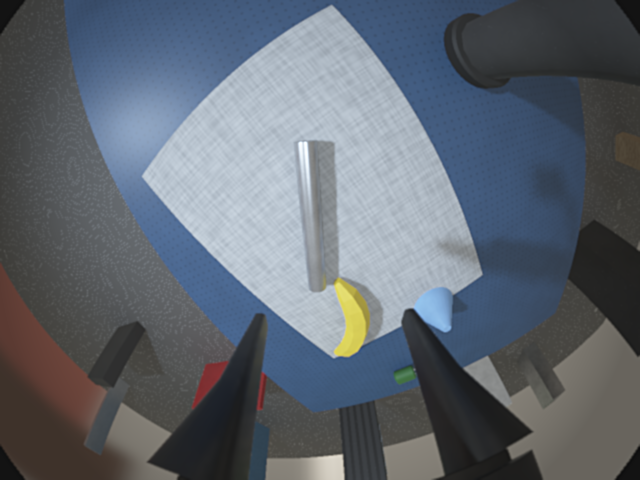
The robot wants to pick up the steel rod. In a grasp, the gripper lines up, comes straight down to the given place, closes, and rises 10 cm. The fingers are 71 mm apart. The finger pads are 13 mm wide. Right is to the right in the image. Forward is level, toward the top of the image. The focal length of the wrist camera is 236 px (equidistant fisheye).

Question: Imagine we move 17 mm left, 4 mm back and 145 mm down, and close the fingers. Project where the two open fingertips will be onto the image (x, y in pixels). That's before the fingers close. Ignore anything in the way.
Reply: (274, 219) and (342, 218)

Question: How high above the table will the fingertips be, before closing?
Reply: 6 mm

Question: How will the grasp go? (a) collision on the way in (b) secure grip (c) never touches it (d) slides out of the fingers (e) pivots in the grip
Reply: b

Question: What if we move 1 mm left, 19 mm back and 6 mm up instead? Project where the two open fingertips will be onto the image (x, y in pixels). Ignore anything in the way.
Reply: (269, 350) and (396, 345)

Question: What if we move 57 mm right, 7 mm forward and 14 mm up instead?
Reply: (385, 329) and (500, 311)

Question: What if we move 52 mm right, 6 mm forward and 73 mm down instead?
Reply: (350, 242) and (434, 241)

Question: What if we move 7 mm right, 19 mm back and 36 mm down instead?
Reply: (288, 301) and (390, 298)
